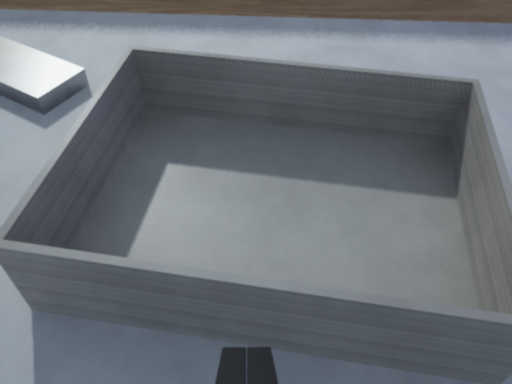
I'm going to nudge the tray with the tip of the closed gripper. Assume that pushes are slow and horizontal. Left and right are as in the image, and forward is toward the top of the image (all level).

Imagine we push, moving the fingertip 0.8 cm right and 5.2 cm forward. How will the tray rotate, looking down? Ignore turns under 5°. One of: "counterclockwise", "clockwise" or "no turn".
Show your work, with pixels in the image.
The push goes from [246, 368] to [266, 247].
In the image, it goes mostly up.
The center of mass is at [277, 194]. Projected to the push's height, it's at [279, 166].
The push's line passes through the center of mass.
Pushing up, through the center of mass, slides it with almost no turn.
Answer: no turn
